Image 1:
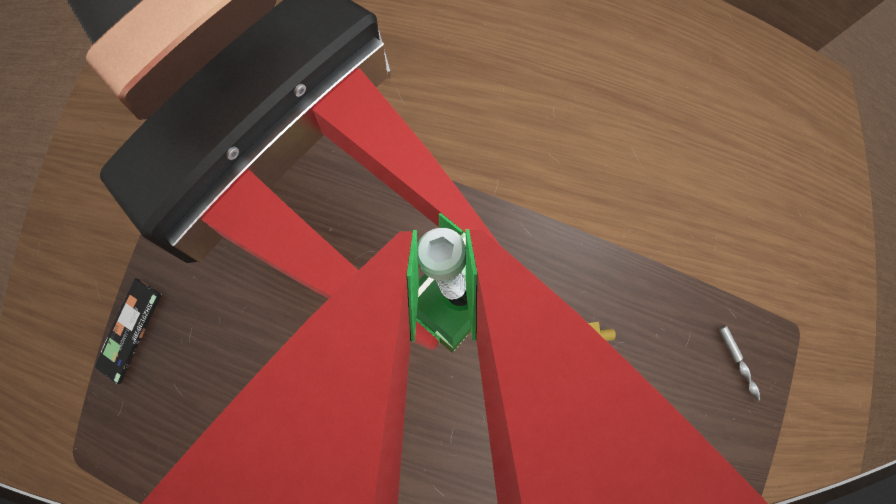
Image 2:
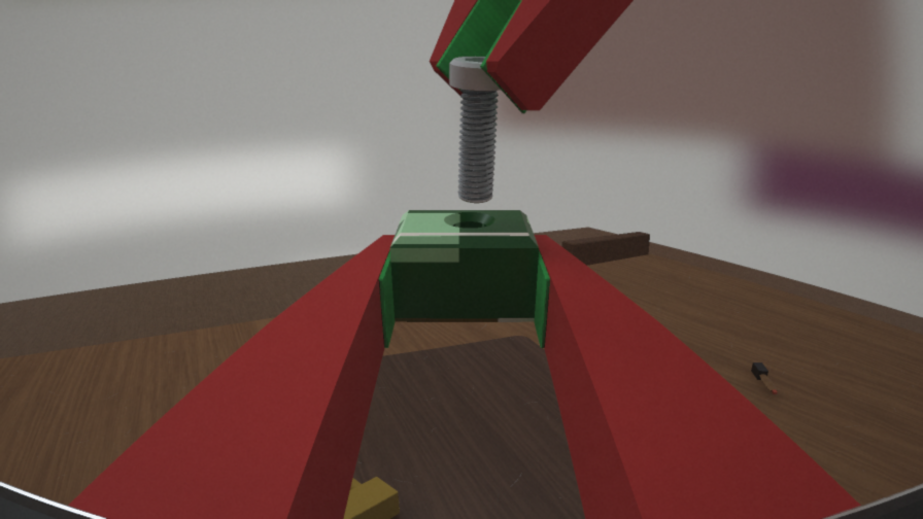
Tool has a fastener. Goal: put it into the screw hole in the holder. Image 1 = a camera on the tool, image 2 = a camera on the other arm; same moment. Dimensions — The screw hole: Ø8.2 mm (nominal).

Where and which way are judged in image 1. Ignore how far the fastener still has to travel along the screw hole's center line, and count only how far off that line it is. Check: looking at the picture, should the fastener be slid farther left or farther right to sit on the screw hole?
Farther right
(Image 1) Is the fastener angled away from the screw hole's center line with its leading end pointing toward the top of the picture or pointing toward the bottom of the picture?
Down
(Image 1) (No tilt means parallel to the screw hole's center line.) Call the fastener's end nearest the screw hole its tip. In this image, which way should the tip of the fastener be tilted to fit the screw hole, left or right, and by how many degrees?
Left, 7 degrees
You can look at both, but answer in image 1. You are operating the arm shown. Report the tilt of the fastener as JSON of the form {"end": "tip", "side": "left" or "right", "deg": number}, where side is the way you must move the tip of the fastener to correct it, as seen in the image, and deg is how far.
{"end": "tip", "side": "left", "deg": 7}
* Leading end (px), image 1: [453, 287]
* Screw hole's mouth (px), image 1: [459, 292]
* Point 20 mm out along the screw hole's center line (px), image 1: [462, 275]
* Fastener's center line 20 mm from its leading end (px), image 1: [445, 264]
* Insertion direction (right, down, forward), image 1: [-0.01, 0.29, 0.96]
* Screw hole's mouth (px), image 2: [469, 219]
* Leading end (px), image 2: [475, 196]
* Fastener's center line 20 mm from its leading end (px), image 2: [478, 109]
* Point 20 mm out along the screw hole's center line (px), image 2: [469, 133]
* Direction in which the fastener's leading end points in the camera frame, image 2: [-0.03, 0.85, 0.52]
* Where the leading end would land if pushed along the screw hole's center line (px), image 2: [475, 222]
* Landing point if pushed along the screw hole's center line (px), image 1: [453, 291]
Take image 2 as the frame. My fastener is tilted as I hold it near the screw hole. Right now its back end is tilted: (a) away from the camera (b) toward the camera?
b
